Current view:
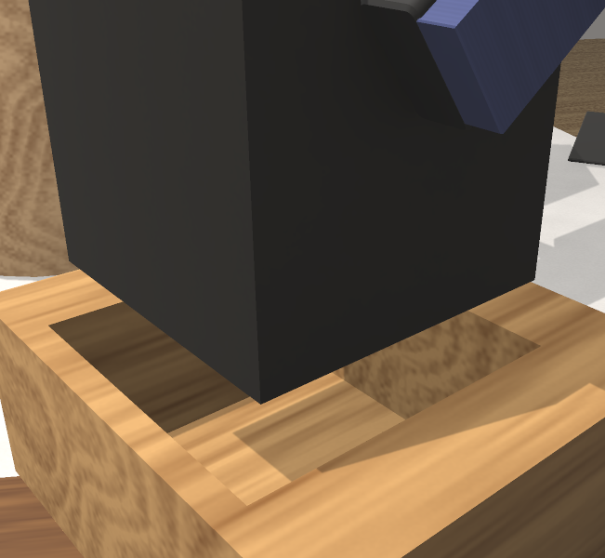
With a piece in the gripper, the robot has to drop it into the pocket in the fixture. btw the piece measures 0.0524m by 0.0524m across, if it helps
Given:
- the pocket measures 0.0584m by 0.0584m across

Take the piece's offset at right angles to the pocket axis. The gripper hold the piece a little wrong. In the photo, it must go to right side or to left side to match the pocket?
Left side

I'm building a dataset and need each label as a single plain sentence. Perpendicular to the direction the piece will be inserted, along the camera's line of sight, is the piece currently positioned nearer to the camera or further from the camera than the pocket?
It is positioned nearer to the camera.

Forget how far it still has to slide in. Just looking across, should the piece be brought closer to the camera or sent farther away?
farther away
